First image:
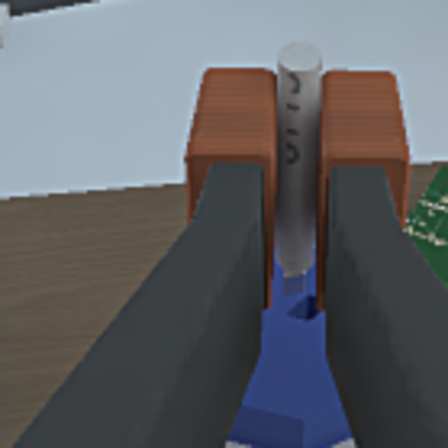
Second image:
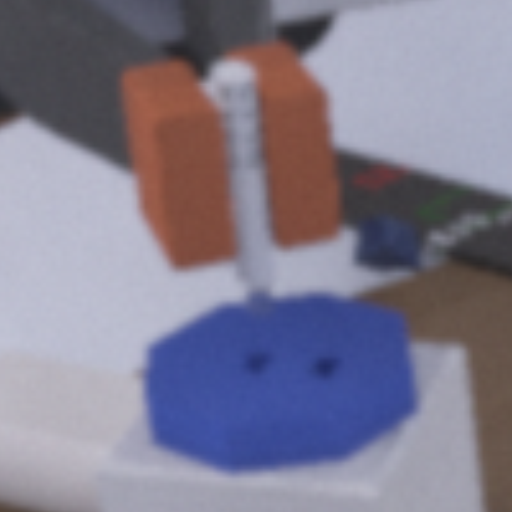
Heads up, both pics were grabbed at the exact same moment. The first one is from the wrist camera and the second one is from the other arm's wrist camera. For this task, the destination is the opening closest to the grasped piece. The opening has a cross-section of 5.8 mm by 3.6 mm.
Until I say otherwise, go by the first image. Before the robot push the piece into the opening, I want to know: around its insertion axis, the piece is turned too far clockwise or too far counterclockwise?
Too far counterclockwise

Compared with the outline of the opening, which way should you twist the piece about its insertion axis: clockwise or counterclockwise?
Twist it clockwise.

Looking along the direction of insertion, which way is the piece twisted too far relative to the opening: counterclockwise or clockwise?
counterclockwise

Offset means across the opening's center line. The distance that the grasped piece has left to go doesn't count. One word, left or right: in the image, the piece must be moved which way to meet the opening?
right

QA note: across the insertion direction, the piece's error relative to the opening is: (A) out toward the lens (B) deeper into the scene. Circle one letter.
A

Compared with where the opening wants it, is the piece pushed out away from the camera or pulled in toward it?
Pulled in

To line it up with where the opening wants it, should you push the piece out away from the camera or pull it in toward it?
Push out
